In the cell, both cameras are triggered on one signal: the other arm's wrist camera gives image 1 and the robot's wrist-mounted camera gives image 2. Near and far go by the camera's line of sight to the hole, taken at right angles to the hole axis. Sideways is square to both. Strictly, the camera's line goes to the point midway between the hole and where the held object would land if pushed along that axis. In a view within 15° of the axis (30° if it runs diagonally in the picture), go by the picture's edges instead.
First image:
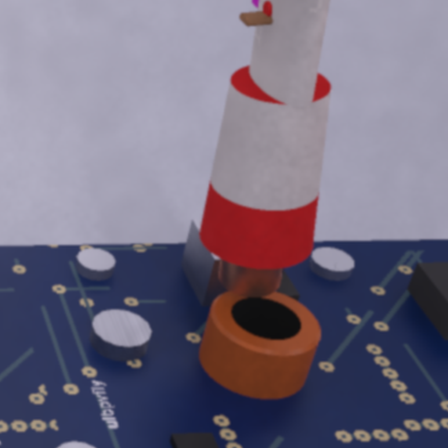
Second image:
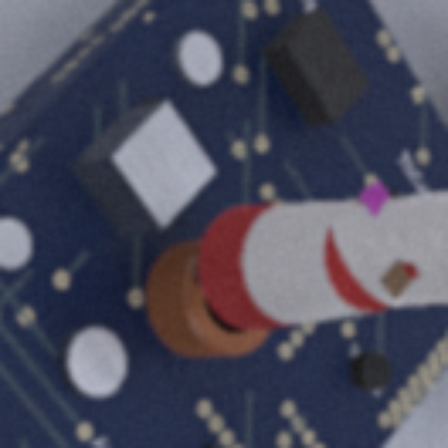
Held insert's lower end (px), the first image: (248, 280)
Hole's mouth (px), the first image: (266, 318)
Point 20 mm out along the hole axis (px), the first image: (310, 174)
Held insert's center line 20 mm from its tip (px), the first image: (272, 132)
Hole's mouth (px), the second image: (233, 295)
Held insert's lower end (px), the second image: (219, 271)
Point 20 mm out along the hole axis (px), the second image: (358, 282)
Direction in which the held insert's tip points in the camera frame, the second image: [-0.60, -0.09, 0.80]
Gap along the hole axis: 2.4 mm
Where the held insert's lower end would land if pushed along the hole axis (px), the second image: (205, 273)
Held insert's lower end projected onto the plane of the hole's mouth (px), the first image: (243, 296)
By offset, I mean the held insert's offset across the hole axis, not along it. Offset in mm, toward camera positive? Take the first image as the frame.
-3.0 mm
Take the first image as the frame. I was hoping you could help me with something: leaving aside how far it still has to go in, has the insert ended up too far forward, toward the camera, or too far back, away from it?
back
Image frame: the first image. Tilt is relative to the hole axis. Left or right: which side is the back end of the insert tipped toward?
Left
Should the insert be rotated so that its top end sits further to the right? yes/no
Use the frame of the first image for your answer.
yes
